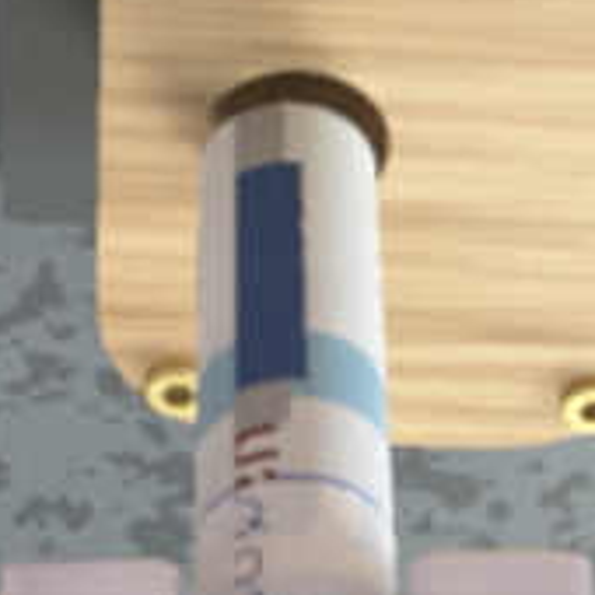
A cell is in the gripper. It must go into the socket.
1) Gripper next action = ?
It's lined up and straight, so push it straight in.
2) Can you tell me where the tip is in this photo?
(286,167)
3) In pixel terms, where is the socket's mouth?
(294,146)
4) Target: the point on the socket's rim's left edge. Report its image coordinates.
(198,148)
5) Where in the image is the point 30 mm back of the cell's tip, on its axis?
(293,549)
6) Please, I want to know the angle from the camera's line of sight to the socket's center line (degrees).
41°
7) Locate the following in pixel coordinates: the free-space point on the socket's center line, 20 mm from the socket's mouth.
(299,385)
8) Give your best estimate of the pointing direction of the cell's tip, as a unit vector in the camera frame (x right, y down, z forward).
[-0.01, -0.79, 0.62]
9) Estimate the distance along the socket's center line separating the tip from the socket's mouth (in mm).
2.2 mm
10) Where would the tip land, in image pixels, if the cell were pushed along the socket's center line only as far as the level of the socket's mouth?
(286,142)
